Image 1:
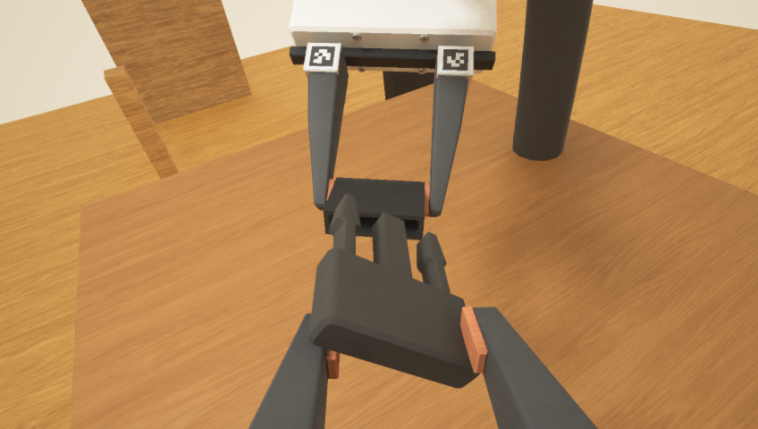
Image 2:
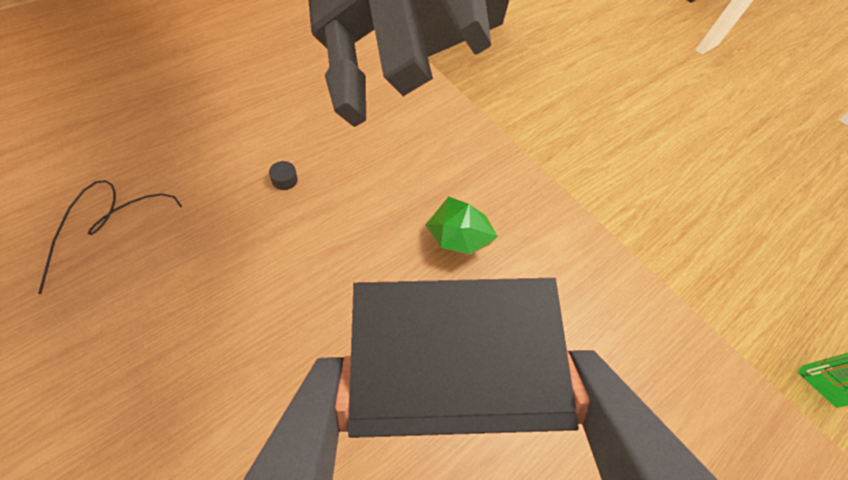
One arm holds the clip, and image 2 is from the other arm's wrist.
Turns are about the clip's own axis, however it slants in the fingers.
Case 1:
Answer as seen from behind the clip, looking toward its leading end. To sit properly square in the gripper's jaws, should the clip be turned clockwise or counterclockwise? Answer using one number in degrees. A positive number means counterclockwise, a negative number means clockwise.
31
